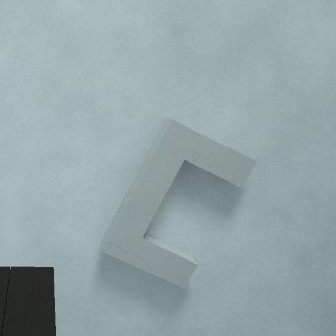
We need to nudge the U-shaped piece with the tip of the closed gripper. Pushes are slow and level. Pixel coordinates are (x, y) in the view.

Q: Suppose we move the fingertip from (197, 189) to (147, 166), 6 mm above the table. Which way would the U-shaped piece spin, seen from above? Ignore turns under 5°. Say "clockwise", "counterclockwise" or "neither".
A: counterclockwise
